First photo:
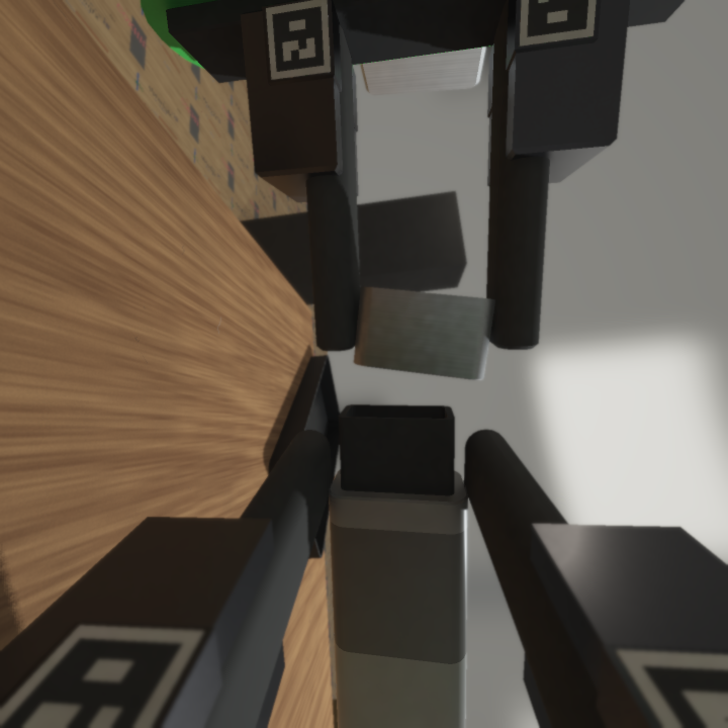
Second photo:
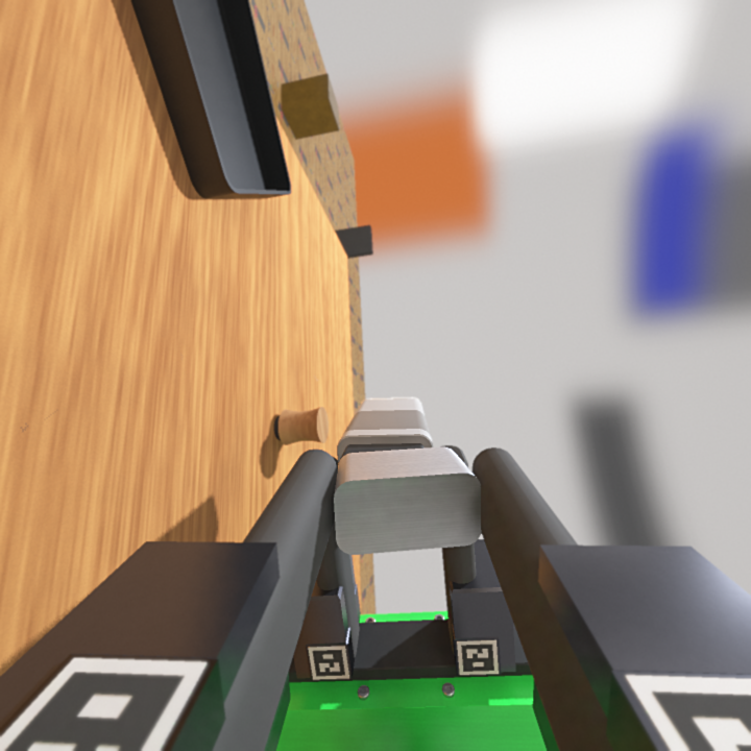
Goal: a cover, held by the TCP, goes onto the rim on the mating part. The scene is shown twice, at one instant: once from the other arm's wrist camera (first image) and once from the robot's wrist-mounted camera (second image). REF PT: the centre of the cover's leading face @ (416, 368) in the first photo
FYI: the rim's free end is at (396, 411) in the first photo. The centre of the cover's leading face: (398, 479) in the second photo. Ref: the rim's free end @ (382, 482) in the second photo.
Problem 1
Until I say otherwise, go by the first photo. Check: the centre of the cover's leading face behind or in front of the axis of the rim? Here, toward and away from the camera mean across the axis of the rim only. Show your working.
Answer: The first photo: leading end at (416, 368), rim at (396, 411)
The second photo: leading end at (398, 479), rim at (382, 482)
Let g be the gap along the axis, d the offset away from the first photo's camera, and s the offset to the right in the first photo
s ≈ 6.4 mm
In the first photo it looks 13.3 mm out along the axis: 0.96 g + 0.27 d - 0.01 s = 13.3
In the second photo it looks -1.6 mm out along the axis: 0.4 g - 0.9 d - 0.17 s = -1.6
Solving: g = 12.2 mm, d = 6.0 mm
So: behind

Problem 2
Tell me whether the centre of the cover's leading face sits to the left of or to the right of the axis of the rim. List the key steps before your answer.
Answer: Leading end at (416, 368), rim at (396, 411)
Gap along the axis ≈ 12.2 mm
Pushed straight on, it lands at (417, 406)
Its miss has a component of 20.7 px to the right
Scale that way ≈ 3.26 px/mm
Offset = 20.7 / 3.26 = 6.3 mm
So: right

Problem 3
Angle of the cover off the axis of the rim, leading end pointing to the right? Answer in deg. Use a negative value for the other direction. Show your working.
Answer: Leading end at (416, 368)
20 mm back along its center line: (424, 303)
If it were straight, that would be at (416, 303)
The difference has a component of 8.5 px to the right
At about 3.32 px/mm, that's 8.5 / 3.32 = 2.6 mm
Its rear end leans asin(2.6 / 20) = 7° that way, so its leading end points to the left
So: -7

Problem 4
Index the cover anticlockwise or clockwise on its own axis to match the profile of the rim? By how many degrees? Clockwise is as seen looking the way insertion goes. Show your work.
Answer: Across its leading end, its midline runs from (356, 360) to (480, 375)
Matched to the rim, that would run from (356, 360) to (480, 375)
So it's rolled about 0°
So: 0°

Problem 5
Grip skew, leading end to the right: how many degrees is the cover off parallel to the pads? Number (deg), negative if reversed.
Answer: -7
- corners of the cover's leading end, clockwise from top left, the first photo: (350, 364), (361, 357), (474, 370), (486, 381)
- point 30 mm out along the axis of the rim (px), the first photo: (394, 311)
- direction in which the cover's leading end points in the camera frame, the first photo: [-0.10, 0.99, 0.13]
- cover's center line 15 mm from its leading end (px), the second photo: (405, 500)
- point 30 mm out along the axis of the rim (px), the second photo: (376, 527)
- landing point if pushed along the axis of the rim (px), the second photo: (398, 465)
